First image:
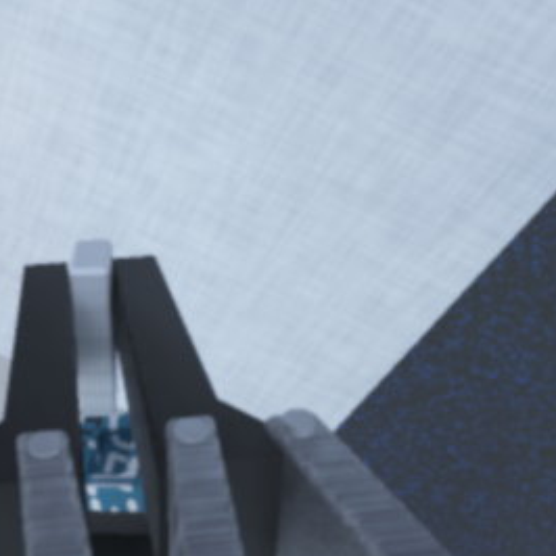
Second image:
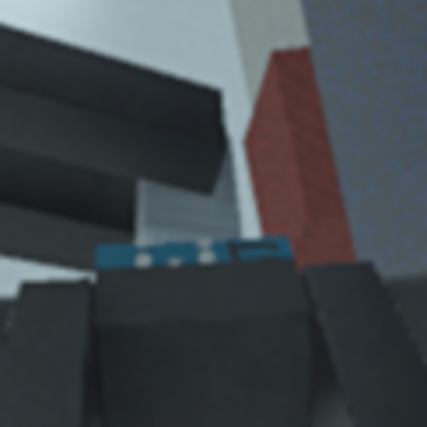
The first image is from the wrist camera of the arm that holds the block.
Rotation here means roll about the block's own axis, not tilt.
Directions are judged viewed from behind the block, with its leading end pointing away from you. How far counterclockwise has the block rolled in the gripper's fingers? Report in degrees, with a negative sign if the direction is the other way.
-8

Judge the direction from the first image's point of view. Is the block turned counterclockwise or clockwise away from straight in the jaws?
clockwise

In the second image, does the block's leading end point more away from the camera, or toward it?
toward
